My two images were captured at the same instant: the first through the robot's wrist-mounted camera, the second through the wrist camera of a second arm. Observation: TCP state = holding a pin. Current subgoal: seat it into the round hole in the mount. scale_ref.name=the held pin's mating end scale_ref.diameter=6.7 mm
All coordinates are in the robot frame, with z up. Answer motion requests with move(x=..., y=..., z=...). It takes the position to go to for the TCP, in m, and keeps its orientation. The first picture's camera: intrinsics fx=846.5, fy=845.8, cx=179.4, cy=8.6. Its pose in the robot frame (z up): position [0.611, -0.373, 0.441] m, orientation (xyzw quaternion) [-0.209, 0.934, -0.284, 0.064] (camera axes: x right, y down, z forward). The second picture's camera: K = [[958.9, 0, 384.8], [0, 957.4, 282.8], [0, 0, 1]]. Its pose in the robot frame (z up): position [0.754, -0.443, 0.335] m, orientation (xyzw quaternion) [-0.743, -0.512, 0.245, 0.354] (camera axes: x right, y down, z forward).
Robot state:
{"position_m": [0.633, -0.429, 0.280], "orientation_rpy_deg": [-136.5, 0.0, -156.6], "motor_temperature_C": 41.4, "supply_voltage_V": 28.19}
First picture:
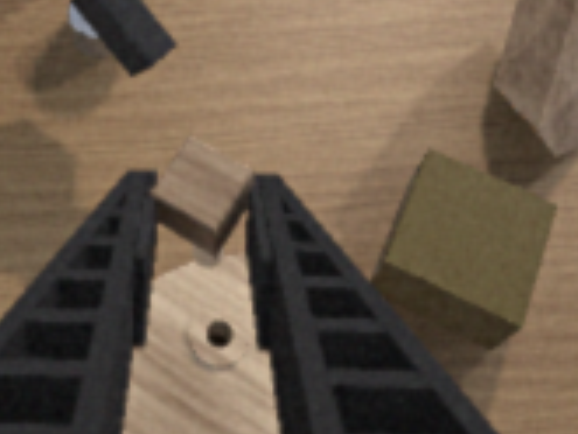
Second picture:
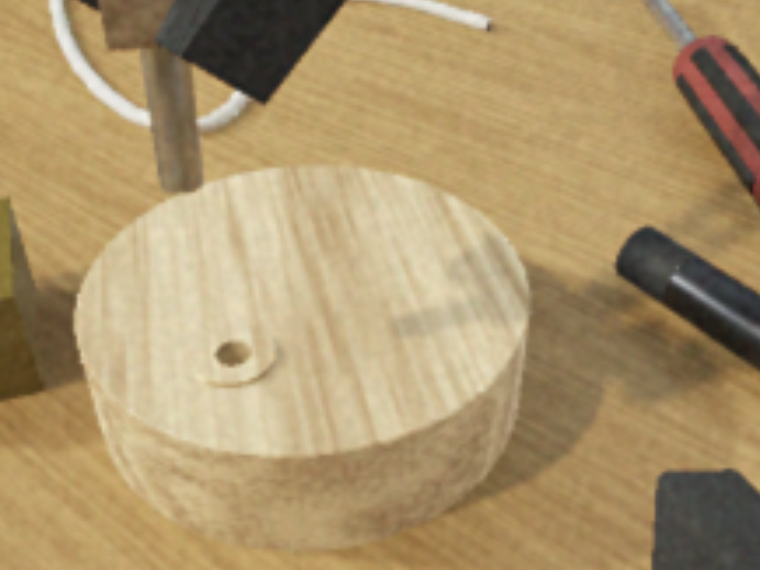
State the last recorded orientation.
[-136.5, 0.0, -156.6]
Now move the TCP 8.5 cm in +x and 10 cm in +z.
move(x=0.718, y=-0.429, z=0.380)
